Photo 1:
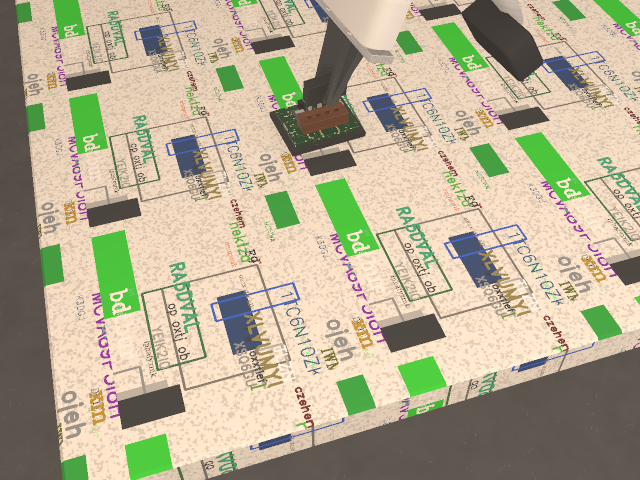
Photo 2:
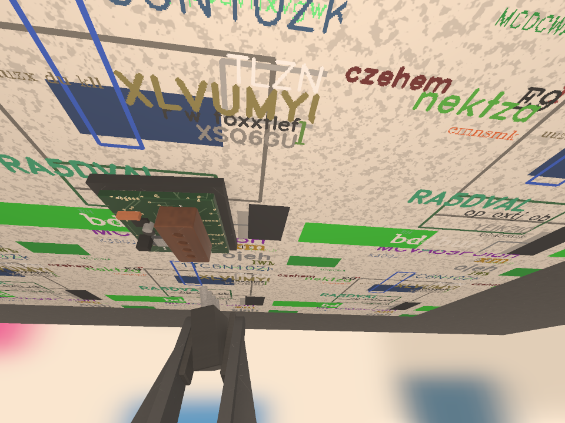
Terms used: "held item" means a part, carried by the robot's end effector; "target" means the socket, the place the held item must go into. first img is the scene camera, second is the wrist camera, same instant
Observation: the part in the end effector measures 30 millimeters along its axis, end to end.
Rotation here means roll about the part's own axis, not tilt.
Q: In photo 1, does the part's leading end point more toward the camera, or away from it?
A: Away
